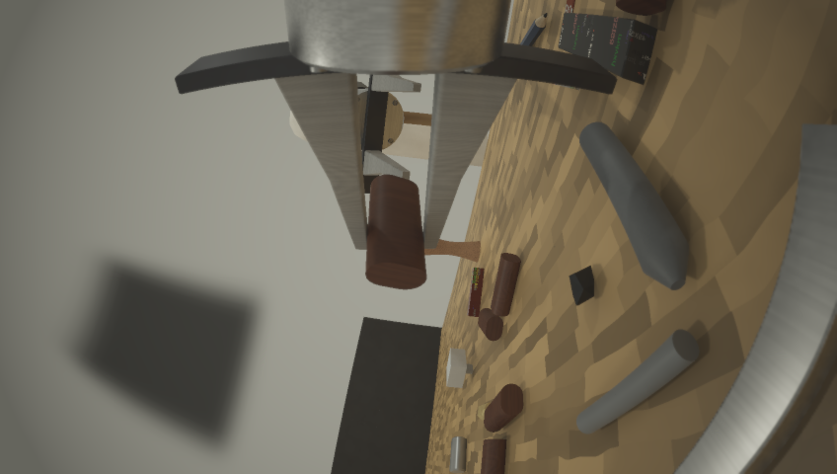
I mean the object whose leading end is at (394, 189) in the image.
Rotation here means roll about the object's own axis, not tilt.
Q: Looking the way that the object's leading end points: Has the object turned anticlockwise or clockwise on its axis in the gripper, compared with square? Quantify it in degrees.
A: 21.5° clockwise
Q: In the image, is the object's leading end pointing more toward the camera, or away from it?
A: Away
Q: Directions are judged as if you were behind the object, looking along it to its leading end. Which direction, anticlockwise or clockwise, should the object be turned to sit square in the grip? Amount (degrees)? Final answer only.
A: 21.5° anticlockwise
